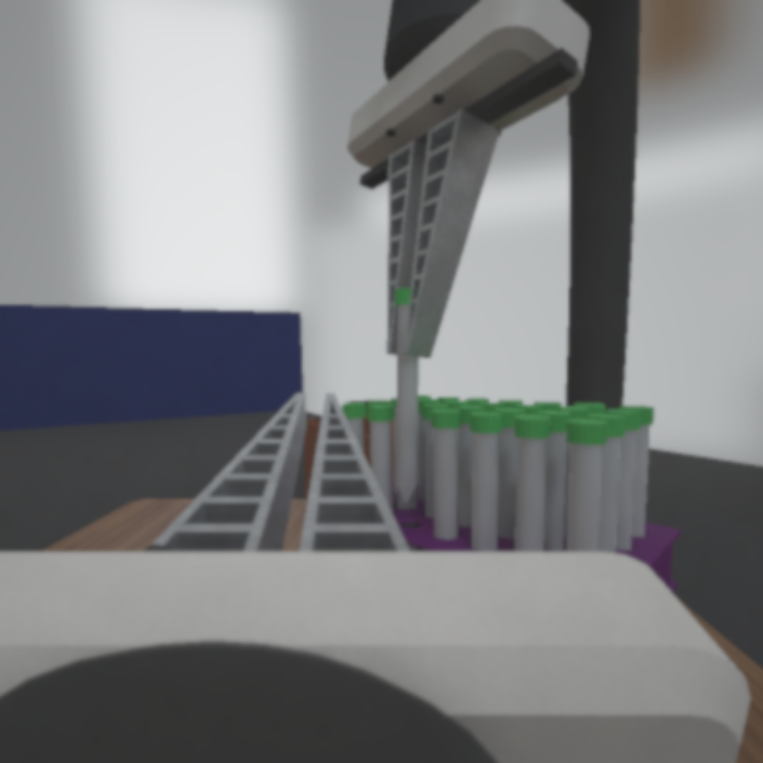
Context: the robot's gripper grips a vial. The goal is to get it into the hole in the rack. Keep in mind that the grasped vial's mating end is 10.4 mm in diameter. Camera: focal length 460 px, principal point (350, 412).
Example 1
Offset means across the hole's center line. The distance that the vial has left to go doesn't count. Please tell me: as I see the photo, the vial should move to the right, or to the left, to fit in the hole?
To the right

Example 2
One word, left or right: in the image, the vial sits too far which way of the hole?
left

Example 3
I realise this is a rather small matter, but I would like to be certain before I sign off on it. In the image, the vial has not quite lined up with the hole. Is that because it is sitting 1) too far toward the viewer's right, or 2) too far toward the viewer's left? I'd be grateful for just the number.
2
